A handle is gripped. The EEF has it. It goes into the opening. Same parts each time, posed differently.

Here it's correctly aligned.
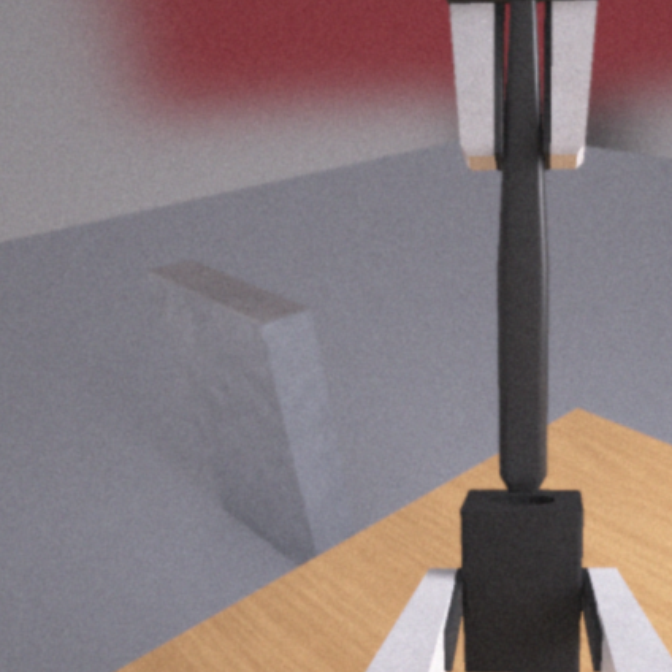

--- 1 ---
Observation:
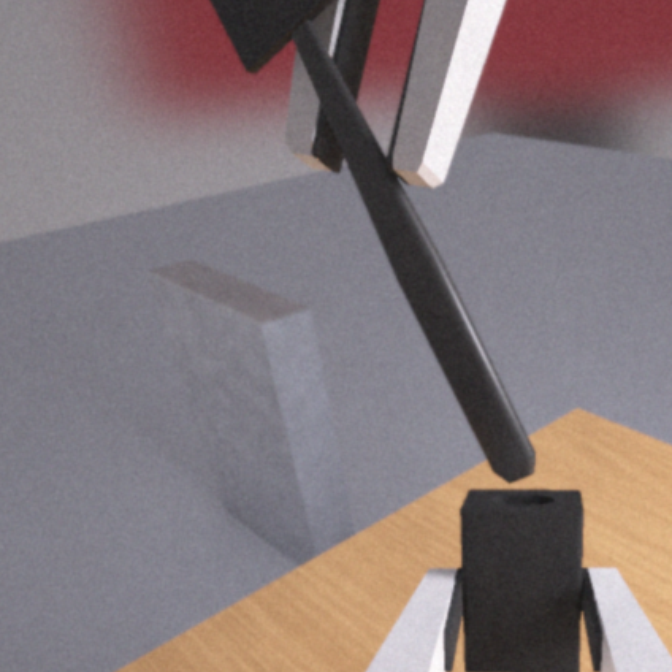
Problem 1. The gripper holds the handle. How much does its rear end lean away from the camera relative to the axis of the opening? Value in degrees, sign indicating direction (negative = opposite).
2
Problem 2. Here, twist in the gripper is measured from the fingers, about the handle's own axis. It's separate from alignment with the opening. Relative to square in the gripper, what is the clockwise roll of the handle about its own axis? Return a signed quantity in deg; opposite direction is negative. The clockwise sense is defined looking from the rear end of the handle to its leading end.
-2
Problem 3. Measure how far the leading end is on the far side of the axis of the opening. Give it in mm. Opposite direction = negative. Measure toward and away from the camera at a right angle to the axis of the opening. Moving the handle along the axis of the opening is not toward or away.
-7
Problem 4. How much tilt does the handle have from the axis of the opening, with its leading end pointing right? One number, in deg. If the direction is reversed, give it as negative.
26
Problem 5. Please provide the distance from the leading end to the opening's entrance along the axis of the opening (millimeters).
7

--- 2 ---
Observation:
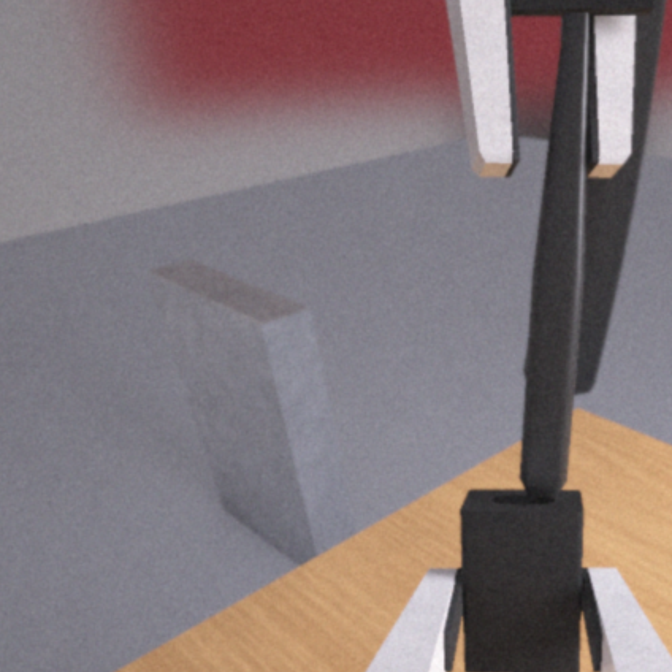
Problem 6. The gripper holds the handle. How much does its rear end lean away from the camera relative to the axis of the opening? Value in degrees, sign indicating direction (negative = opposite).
2
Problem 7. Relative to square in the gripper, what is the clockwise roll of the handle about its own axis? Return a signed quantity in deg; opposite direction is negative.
23
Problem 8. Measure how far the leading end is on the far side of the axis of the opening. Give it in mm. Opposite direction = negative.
0
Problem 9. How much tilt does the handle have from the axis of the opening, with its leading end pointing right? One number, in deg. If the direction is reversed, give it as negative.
-4
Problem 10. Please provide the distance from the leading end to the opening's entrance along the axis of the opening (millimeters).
1

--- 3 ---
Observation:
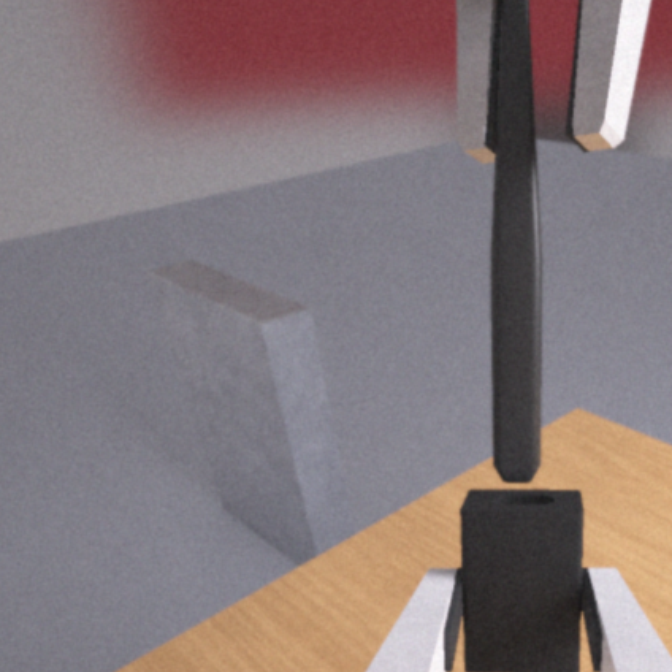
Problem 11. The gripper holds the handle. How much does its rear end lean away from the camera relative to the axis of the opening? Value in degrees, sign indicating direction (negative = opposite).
0
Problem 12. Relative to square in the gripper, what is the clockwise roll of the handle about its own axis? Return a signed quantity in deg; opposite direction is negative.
-27
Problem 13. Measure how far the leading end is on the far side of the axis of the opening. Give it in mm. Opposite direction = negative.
1
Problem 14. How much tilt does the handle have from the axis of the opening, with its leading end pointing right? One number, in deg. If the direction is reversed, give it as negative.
0
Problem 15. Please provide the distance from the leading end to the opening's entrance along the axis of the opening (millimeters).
4

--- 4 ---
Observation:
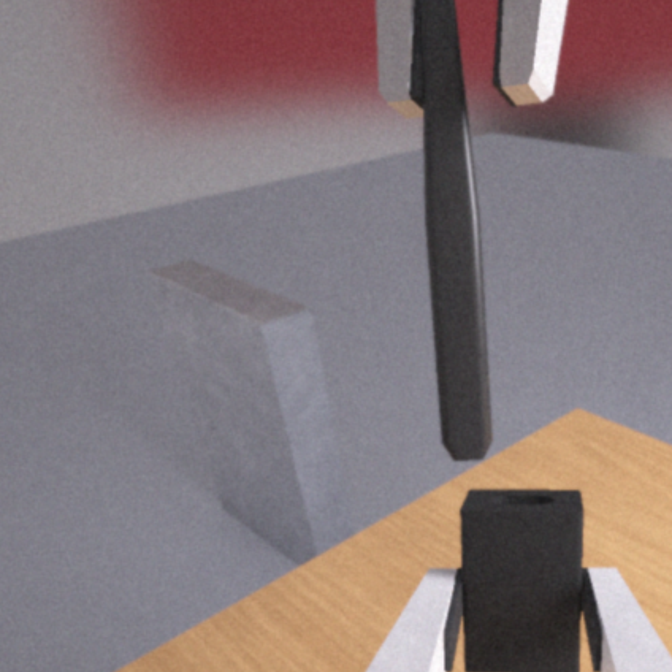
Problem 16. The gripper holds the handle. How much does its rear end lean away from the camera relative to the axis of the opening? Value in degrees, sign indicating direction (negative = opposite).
2
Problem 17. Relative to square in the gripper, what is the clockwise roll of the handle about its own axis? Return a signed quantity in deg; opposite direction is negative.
-22
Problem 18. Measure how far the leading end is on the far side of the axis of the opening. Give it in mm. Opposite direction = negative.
-8
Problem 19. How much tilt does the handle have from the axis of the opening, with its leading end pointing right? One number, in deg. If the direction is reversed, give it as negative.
3
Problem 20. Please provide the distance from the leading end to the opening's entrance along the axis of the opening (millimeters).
11

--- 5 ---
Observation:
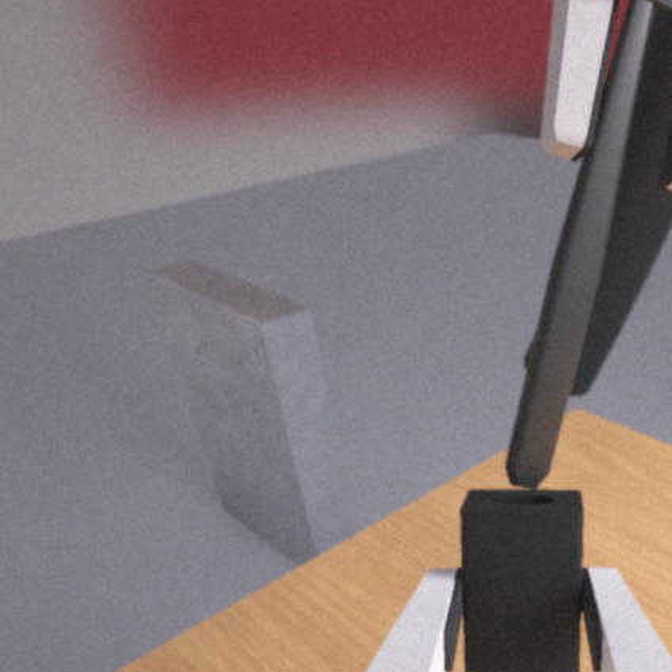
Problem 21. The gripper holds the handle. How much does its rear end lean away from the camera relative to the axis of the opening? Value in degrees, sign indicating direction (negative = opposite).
-2
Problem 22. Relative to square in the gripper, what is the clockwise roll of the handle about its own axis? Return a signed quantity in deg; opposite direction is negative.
-11
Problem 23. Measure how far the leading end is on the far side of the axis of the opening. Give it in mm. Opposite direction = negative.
0
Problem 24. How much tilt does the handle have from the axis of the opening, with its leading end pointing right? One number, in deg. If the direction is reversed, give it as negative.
-13
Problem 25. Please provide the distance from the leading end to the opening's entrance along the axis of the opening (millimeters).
3

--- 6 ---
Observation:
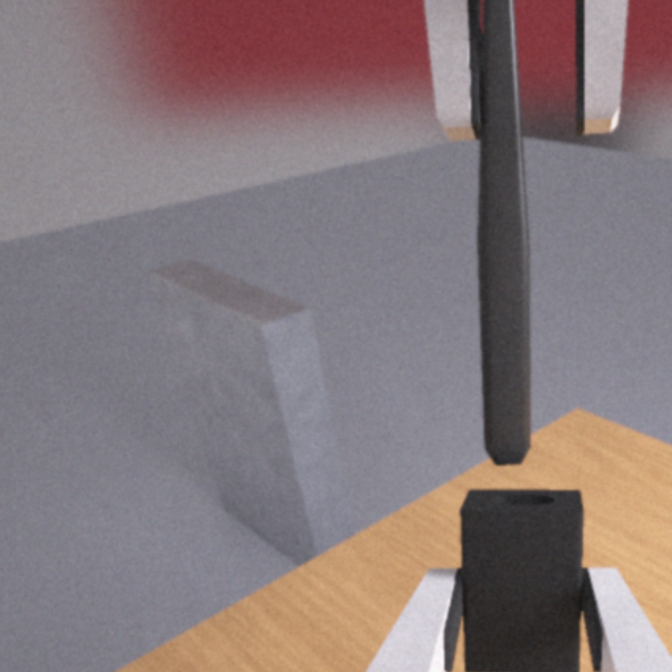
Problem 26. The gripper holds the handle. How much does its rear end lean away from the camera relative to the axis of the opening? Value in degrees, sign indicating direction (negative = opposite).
-6
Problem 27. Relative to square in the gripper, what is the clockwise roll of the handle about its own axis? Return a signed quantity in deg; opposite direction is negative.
-11
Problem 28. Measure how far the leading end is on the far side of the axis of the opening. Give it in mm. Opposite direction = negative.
5
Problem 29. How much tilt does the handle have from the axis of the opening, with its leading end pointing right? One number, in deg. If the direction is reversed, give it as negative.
1
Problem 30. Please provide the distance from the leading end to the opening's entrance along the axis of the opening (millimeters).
8

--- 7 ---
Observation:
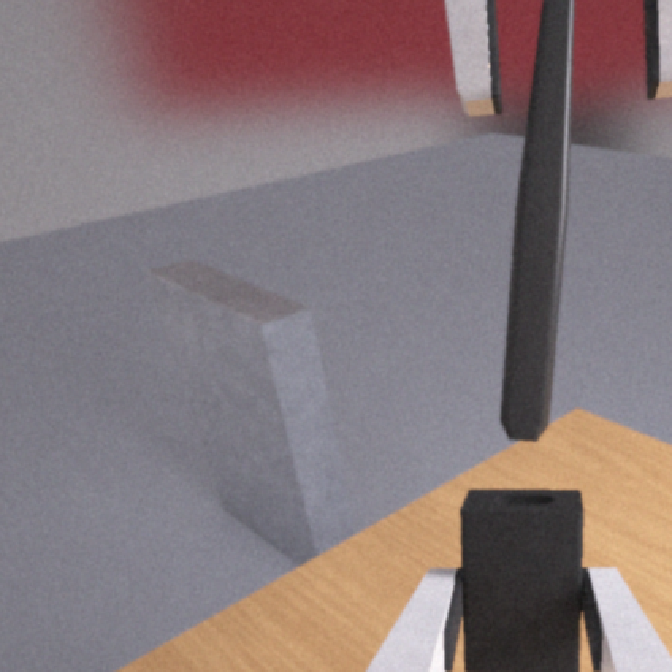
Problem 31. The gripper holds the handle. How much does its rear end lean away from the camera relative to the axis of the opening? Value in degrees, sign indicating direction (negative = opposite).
3
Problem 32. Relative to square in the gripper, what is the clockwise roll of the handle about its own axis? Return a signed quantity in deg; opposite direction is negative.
0
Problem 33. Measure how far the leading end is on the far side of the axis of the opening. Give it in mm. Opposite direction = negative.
0
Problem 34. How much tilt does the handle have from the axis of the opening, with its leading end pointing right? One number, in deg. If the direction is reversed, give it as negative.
-5
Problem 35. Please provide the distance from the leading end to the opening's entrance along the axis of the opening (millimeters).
14
